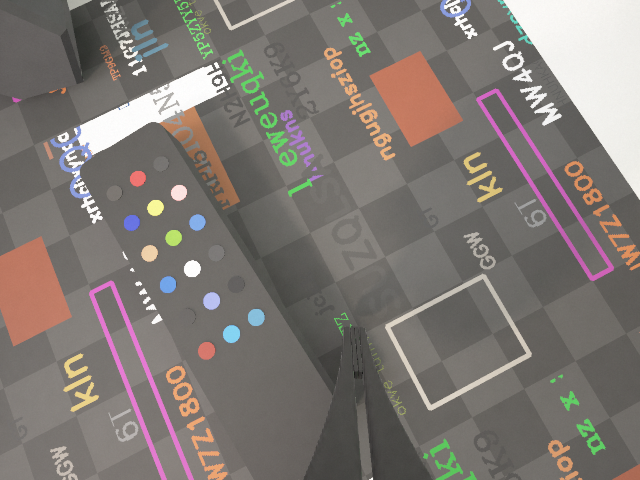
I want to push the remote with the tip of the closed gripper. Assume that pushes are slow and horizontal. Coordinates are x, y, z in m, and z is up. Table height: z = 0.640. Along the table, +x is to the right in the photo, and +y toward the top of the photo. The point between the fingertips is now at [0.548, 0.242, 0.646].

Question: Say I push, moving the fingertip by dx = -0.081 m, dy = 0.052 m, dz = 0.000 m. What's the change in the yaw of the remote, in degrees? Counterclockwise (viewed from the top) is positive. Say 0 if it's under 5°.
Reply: 8

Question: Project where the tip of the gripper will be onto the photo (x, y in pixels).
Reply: [180, 214]

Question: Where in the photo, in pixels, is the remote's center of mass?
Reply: [214, 291]
